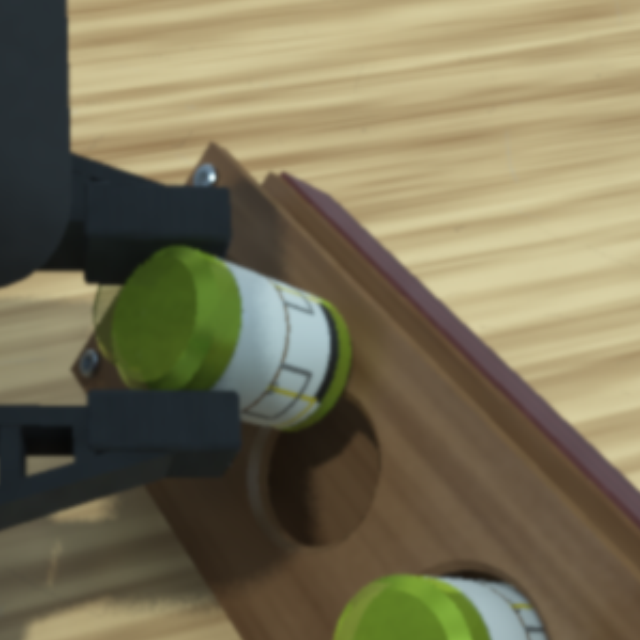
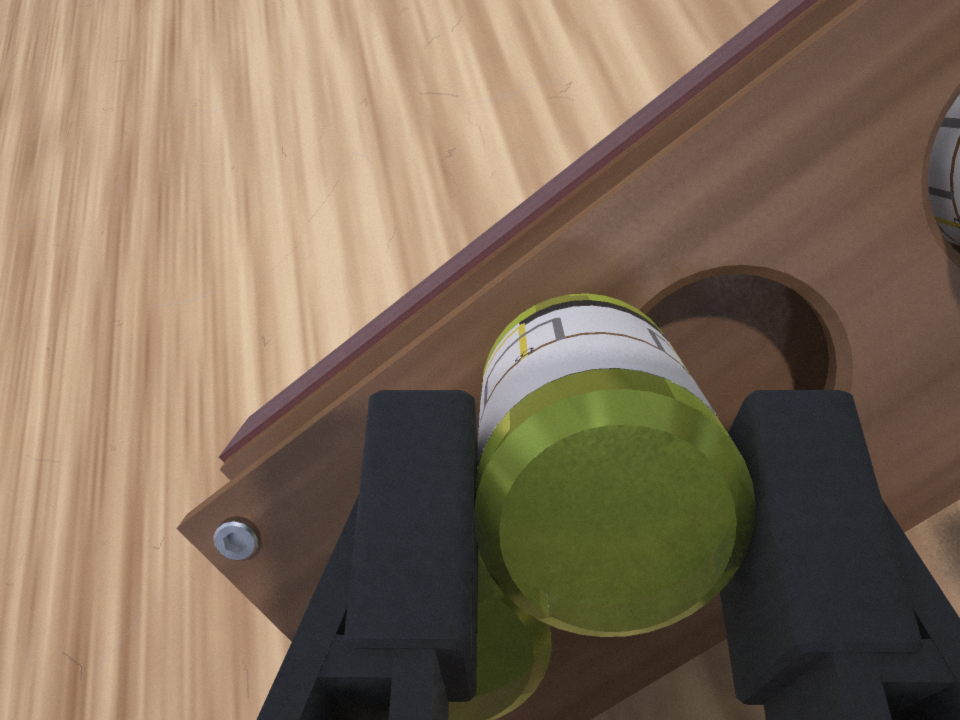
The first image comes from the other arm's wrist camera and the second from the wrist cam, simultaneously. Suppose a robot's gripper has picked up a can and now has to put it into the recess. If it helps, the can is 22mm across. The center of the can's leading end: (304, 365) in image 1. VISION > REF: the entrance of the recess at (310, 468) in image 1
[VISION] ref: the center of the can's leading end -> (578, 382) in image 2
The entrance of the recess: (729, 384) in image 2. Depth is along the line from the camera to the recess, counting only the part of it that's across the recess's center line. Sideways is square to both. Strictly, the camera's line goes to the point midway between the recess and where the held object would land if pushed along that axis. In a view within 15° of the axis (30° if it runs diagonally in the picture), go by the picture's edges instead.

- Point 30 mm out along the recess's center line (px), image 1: (171, 441)
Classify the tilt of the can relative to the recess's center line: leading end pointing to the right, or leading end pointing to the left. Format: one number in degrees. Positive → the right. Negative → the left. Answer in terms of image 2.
0.0
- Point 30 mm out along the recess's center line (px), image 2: (829, 516)
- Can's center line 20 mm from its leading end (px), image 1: (218, 339)
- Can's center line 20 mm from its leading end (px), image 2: (598, 458)
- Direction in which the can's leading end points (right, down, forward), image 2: [0.02, -0.32, 0.95]
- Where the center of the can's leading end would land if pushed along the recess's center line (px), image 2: (578, 382)
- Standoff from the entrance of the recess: 0.1 mm
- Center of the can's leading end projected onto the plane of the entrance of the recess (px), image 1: (305, 366)
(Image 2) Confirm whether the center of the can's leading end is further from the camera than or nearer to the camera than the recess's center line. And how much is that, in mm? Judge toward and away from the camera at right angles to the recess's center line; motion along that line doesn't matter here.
8.3 mm nearer
